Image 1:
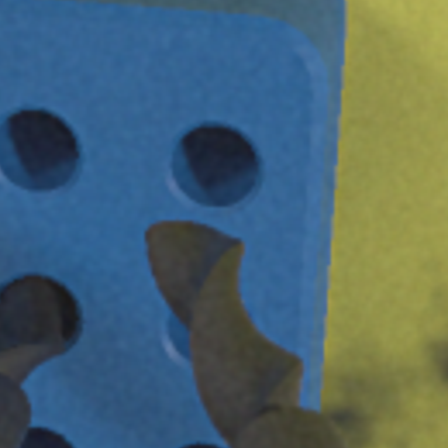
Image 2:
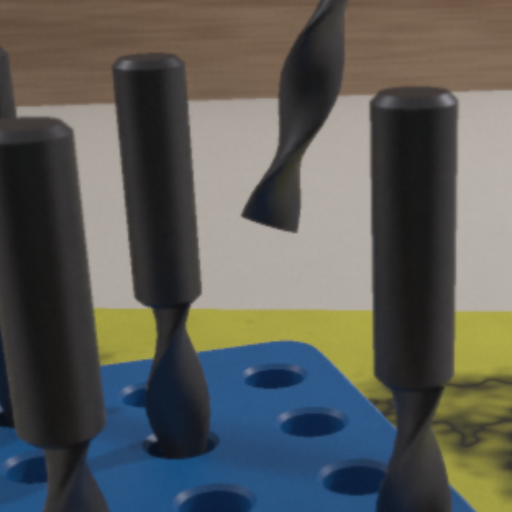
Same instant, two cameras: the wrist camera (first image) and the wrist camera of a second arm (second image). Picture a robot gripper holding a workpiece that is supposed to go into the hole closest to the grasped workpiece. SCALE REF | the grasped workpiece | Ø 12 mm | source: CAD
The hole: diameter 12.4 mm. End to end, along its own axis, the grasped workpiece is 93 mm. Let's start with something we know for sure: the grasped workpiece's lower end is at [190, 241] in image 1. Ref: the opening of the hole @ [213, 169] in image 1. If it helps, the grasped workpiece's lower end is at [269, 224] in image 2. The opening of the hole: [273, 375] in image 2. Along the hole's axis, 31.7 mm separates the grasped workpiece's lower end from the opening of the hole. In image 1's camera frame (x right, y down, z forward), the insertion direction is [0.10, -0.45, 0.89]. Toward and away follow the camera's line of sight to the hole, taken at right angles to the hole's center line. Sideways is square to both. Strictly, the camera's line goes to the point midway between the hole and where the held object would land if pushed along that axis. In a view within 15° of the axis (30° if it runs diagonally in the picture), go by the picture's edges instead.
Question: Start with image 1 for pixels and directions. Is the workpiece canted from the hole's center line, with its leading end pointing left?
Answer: yes
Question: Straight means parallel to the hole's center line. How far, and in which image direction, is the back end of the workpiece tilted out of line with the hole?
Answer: 19° to the right
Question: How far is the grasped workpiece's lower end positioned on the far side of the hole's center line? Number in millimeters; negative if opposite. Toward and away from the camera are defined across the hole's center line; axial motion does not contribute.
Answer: -2.9
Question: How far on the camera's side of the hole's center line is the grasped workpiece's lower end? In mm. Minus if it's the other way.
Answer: 2.9
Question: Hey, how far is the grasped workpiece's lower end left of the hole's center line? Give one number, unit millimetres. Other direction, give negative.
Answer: -0.5
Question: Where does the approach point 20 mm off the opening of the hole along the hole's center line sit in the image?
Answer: [192, 223]
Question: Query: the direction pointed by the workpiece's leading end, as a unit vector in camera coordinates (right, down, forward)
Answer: [-0.23, -0.47, 0.85]
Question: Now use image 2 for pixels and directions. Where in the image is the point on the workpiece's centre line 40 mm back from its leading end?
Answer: [327, 25]
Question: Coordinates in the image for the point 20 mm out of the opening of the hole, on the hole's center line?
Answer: [269, 284]
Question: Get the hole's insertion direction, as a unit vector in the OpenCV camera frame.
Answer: [0.02, 0.91, 0.42]
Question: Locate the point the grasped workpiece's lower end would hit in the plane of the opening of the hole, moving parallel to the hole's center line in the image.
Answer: [276, 370]
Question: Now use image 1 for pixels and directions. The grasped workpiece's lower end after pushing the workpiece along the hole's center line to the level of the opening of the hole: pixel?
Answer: [223, 152]
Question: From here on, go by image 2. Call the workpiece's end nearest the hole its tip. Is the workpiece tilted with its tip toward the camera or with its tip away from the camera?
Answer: It's tilted 4° with its tip toward the camera.
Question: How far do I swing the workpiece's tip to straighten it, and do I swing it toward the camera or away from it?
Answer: 4°, away from the camera
